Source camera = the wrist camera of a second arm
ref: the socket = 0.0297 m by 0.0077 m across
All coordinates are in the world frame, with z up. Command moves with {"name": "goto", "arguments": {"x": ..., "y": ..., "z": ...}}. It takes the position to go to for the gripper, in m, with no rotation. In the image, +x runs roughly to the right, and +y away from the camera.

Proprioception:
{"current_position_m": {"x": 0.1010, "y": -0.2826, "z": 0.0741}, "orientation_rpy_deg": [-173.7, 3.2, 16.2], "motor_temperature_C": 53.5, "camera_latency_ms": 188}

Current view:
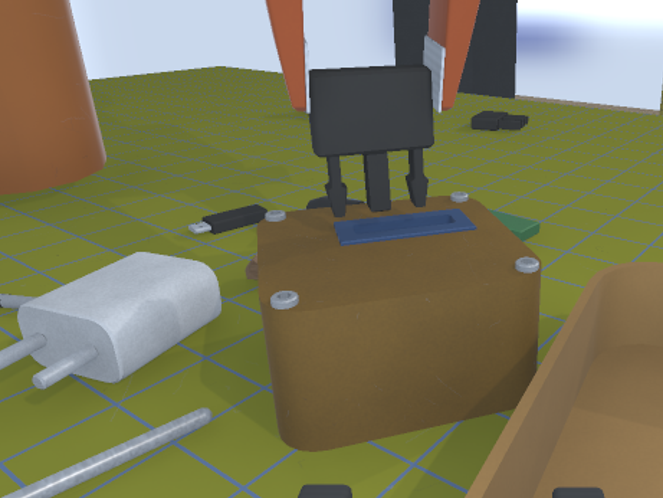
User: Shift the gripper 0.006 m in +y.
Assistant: {"name": "goto", "arguments": {"x": 0.1010, "y": -0.2766, "z": 0.0741}}
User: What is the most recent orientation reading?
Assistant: [-173.7, 3.2, 16.2]
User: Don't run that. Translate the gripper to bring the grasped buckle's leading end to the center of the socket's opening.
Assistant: {"name": "goto", "arguments": {"x": 0.1081, "y": -0.2821, "z": 0.0690}}
